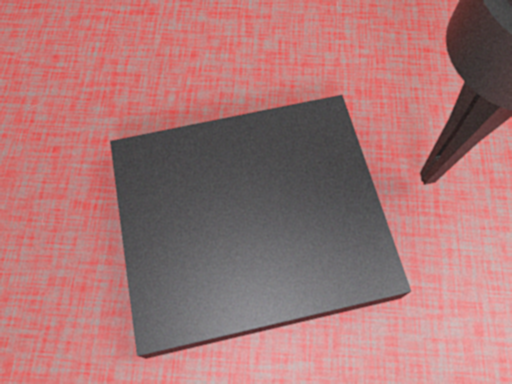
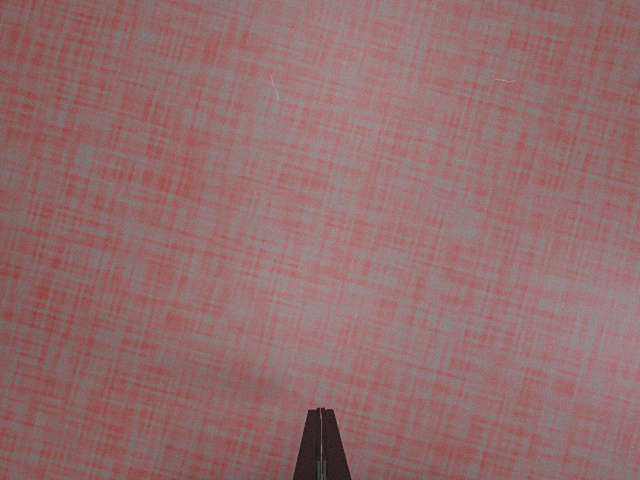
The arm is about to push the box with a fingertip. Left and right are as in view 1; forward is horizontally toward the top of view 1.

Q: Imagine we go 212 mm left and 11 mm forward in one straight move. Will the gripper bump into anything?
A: Yes.
